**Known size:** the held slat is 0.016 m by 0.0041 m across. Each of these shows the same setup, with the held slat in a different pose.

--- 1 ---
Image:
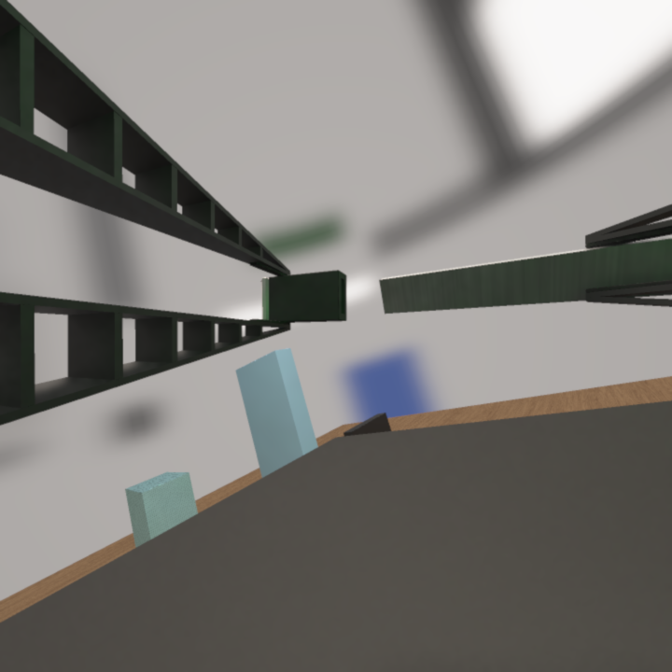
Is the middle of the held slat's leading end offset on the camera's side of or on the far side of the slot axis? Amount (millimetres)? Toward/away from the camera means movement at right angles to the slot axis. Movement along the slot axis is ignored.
Far side, 6.2 mm

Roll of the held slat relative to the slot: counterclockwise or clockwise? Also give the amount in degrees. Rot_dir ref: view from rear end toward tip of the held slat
Counterclockwise, 20 deg

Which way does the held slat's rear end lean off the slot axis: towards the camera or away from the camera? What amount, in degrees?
Towards, 12 deg

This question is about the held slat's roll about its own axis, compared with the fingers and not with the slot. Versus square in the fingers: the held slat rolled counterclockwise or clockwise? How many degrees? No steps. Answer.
Counterclockwise, 20 deg

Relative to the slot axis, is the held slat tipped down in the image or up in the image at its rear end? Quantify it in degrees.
Up, 2 deg
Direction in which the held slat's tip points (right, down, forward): [-0.83, 0.01, 0.55]
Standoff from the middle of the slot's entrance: 17.8 mm

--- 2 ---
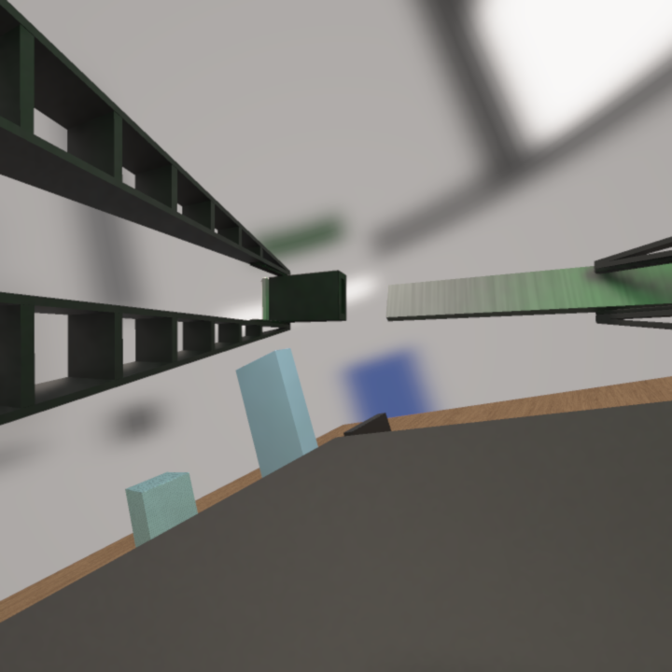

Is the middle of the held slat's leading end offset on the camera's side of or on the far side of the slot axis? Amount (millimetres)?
Camera's side, 0.7 mm

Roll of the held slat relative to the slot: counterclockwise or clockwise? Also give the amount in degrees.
Clockwise, 23 deg

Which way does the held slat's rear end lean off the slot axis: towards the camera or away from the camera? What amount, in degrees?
Towards, 1 deg

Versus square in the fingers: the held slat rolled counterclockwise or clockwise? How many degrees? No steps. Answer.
Clockwise, 20 deg

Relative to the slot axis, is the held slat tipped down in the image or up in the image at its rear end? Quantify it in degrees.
Up, 1 deg
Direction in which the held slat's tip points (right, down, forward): [-0.93, 0.02, 0.38]
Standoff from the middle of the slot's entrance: 21.2 mm

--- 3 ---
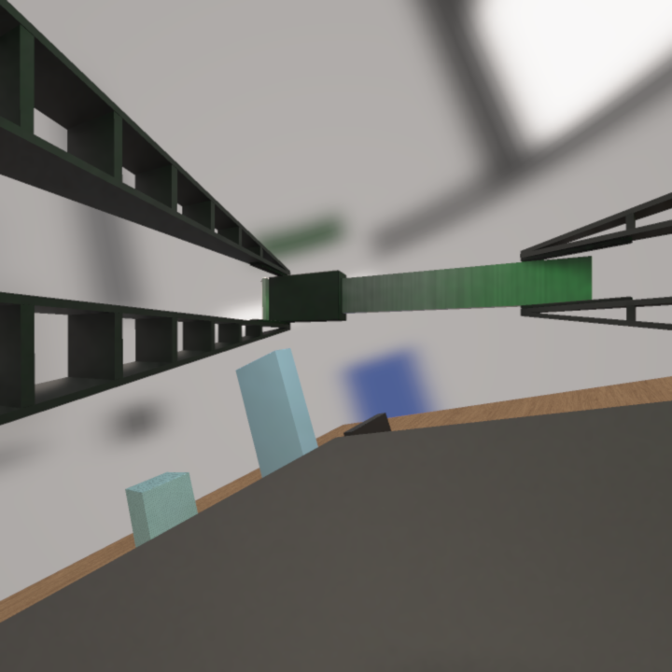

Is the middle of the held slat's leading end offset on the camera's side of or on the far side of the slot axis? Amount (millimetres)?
0.0 mm

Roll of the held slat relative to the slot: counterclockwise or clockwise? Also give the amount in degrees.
0 deg

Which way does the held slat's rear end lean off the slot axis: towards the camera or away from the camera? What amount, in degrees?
0 deg

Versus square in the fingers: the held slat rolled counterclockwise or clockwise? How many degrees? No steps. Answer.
0 deg

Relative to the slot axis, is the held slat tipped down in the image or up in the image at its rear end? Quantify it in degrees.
0 deg
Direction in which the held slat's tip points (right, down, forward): [-0.93, 0.00, 0.36]
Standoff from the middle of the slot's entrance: 0.1 mm

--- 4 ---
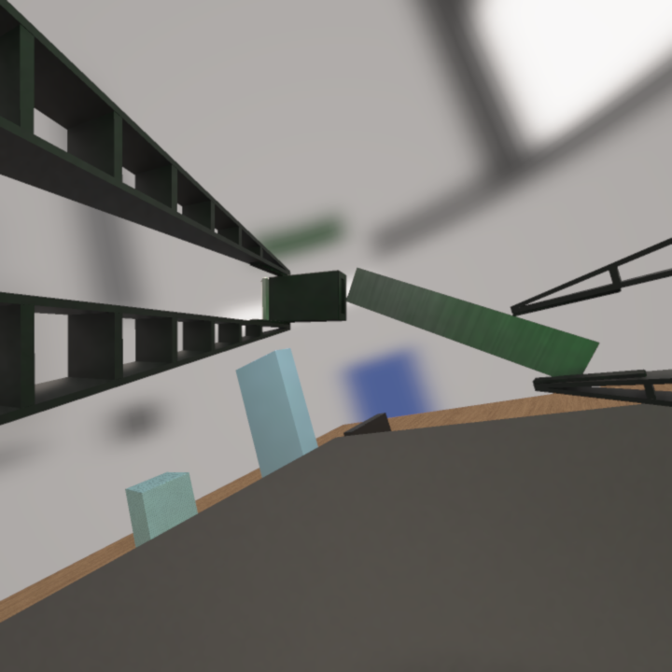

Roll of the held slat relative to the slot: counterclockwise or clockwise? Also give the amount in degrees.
Counterclockwise, 5 deg

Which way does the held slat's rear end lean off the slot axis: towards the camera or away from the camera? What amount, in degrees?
Towards, 5 deg

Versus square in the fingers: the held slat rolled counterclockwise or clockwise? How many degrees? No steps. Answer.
Clockwise, 2 deg

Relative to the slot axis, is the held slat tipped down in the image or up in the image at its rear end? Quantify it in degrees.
Down, 21 deg
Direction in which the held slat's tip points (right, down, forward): [-0.86, -0.36, 0.35]
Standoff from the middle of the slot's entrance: 5.0 mm

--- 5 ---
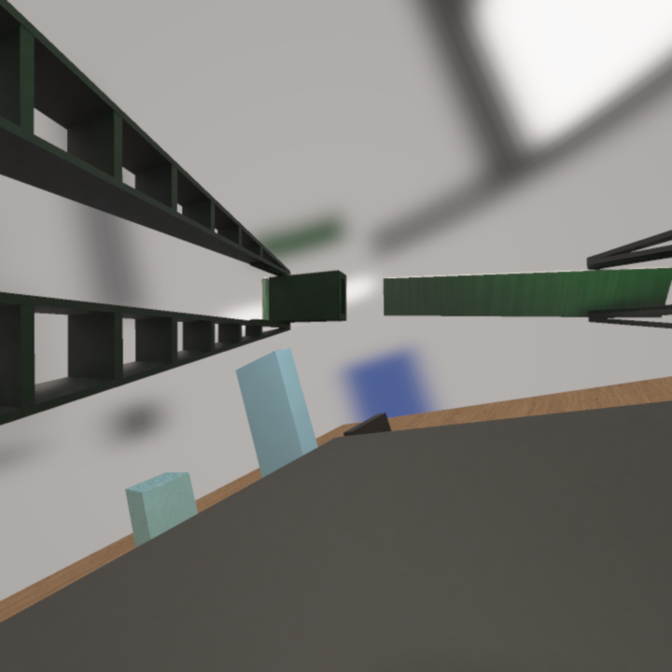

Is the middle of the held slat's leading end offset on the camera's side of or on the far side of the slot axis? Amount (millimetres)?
Camera's side, 2.2 mm

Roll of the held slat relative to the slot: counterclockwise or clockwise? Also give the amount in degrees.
Counterclockwise, 17 deg

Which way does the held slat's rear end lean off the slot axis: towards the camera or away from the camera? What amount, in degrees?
Away, 2 deg

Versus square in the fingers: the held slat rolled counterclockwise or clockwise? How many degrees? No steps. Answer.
Counterclockwise, 17 deg

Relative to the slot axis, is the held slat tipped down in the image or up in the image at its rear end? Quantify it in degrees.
Down, 3 deg
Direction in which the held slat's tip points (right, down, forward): [-0.94, -0.04, 0.33]
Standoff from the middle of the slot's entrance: 20.0 mm

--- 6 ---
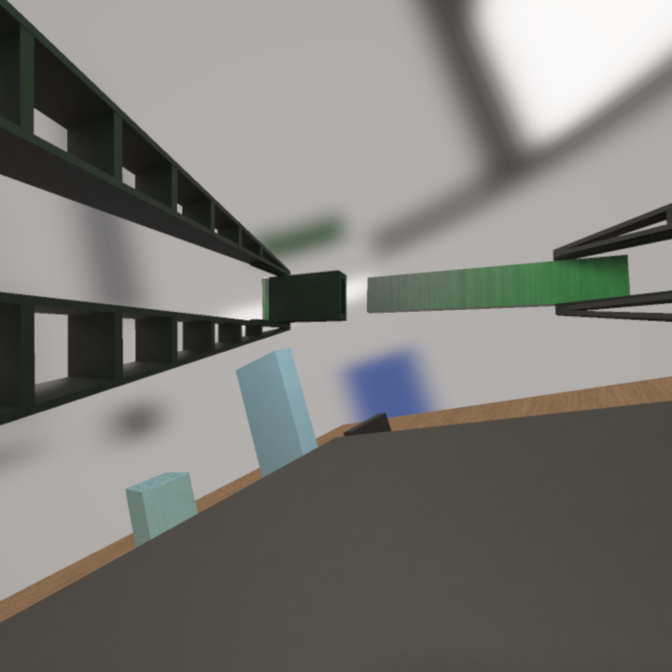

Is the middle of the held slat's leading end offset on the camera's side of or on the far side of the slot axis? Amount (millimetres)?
Far side, 3.1 mm

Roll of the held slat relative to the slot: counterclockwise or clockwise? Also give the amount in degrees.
Clockwise, 5 deg

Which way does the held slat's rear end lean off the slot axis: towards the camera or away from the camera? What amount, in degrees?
0 deg

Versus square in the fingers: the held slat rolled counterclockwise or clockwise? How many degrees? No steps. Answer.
0 deg

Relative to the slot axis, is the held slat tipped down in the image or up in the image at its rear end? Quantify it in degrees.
0 deg
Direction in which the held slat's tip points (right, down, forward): [-0.93, 0.00, 0.36]
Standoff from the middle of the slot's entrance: 11.3 mm

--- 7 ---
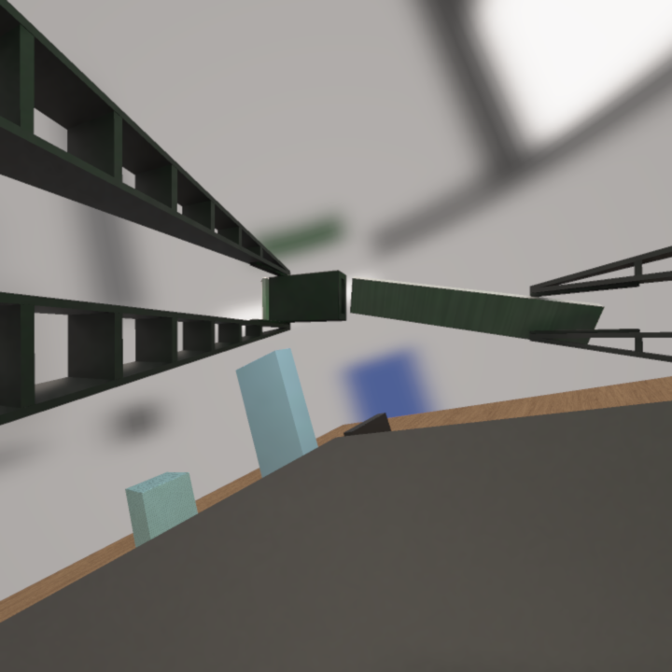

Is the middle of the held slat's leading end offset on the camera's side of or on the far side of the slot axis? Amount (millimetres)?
Camera's side, 2.4 mm

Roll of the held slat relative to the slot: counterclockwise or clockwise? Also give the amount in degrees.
Counterclockwise, 21 deg

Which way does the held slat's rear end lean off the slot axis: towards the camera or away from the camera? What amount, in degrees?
Away, 4 deg

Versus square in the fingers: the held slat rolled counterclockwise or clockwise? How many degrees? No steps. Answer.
Counterclockwise, 22 deg

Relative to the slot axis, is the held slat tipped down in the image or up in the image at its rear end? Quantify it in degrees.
Down, 11 deg
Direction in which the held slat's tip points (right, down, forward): [-0.95, -0.17, 0.26]
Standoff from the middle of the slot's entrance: 5.4 mm

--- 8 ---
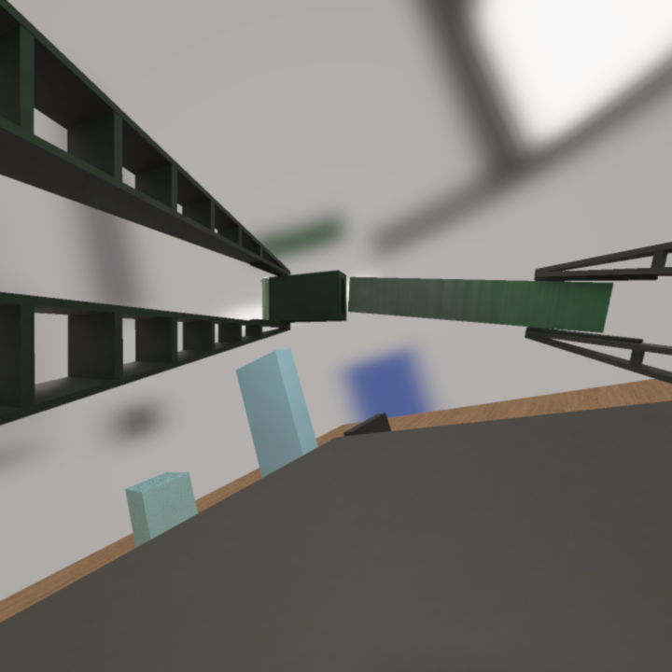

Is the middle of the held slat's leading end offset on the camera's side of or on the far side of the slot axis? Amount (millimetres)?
Far side, 1.7 mm

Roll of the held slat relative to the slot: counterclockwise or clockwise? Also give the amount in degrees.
Counterclockwise, 8 deg

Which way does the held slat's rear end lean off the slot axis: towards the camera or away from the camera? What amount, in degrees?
Towards, 6 deg

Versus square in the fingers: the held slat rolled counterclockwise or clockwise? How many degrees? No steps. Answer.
Counterclockwise, 1 deg

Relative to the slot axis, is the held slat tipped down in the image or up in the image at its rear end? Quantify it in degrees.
Down, 6 deg
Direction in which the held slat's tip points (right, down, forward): [-0.89, -0.12, 0.44]
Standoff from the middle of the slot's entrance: 3.1 mm
